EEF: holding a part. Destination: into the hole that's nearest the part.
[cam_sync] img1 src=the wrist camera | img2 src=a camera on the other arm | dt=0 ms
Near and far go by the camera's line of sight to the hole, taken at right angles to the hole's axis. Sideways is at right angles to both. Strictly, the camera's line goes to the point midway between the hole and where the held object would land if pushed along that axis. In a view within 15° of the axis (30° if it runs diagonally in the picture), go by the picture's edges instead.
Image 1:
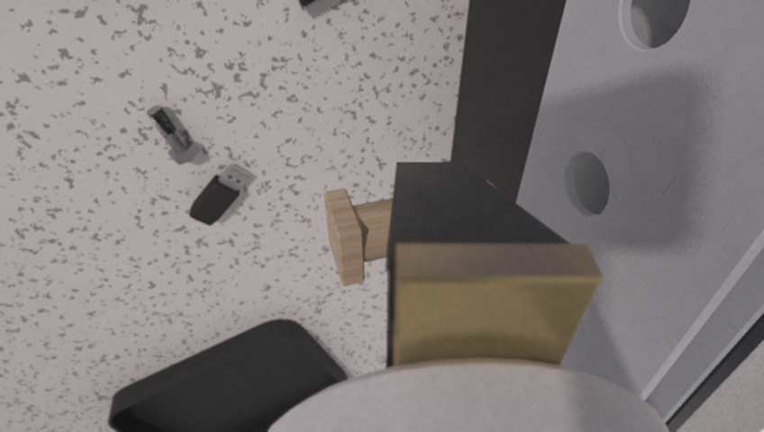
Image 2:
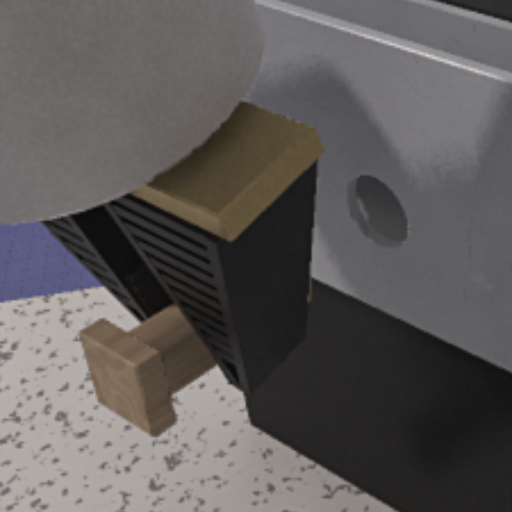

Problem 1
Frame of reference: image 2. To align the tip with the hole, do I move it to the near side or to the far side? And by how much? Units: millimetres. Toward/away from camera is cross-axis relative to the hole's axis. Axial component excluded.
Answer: 1.7 mm to the far side
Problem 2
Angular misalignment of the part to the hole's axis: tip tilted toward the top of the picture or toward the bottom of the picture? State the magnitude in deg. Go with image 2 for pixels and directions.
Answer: 1.0° down
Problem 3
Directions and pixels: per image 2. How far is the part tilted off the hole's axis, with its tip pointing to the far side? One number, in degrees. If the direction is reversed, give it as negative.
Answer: +0.9
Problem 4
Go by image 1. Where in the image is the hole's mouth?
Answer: [585, 184]
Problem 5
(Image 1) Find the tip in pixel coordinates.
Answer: [495, 206]
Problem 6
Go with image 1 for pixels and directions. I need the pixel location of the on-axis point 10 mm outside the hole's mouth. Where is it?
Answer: [555, 189]
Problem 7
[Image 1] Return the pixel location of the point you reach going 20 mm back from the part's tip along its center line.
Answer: [429, 219]
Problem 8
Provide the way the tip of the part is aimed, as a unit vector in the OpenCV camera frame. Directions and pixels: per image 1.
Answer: [0.96, -0.19, 0.21]
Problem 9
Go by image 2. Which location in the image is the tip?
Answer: [292, 272]
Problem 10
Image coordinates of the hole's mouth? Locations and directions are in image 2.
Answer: [376, 212]
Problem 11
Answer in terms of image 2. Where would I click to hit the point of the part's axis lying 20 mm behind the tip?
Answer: [222, 317]
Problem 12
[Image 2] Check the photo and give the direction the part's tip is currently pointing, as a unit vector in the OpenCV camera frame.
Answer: [0.62, -0.45, 0.65]
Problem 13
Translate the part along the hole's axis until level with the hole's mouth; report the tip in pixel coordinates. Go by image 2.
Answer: [381, 213]
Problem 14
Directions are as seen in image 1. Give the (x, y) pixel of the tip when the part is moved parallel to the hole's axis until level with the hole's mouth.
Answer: [584, 190]
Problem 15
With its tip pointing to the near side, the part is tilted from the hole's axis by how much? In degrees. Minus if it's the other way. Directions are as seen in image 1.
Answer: -0.9
